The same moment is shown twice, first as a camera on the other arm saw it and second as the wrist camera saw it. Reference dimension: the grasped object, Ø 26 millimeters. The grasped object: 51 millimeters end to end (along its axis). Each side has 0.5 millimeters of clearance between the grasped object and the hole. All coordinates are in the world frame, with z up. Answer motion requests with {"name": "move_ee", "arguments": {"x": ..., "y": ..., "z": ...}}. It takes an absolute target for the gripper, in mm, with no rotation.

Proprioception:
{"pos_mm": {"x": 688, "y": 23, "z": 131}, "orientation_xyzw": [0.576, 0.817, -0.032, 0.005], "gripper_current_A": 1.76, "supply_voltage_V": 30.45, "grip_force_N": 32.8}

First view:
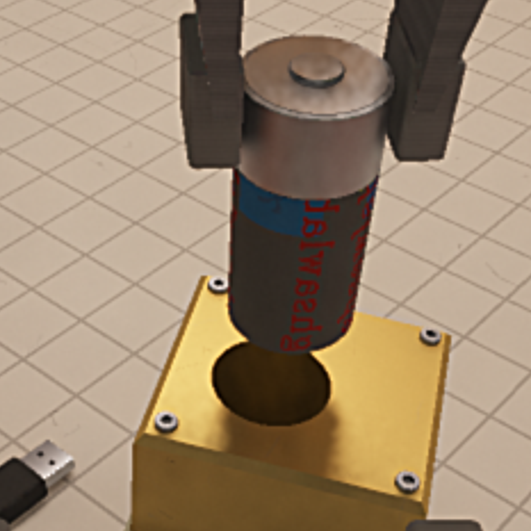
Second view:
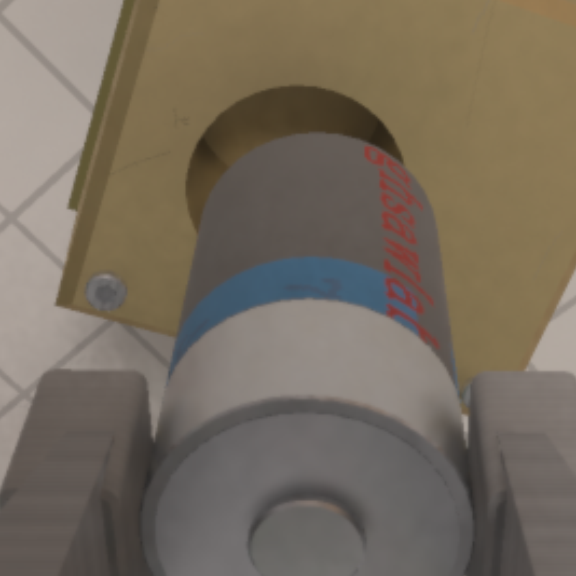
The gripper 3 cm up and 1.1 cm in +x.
{"name": "move_ee", "arguments": {"x": 699, "y": 23, "z": 161}}
